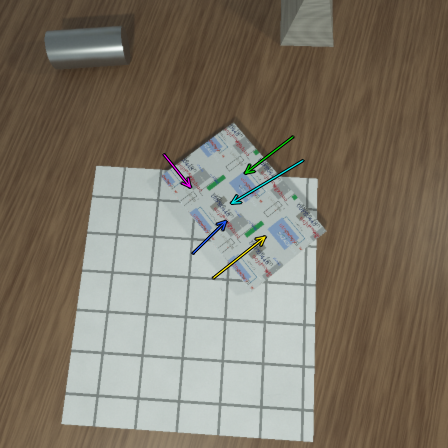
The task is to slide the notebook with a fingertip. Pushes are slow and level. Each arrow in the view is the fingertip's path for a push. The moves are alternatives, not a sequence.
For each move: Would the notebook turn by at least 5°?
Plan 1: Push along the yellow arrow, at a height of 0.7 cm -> Yes.
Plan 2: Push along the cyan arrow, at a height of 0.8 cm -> Yes.
